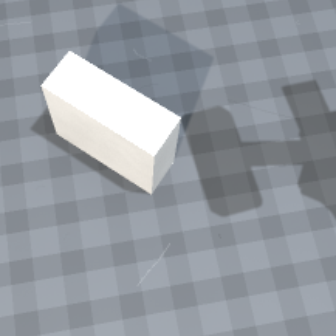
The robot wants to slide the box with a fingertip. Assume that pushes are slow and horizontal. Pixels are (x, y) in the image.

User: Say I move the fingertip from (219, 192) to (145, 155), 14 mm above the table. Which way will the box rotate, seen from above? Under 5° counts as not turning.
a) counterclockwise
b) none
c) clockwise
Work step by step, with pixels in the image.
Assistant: In the image, it goes mostly left.
The center of mass is at (112, 126). Projected to the push's height, it's at (114, 139).
The push's line passes through the center of mass.
Pushing left, through the center of mass, slides it with almost no turn.
Answer: b
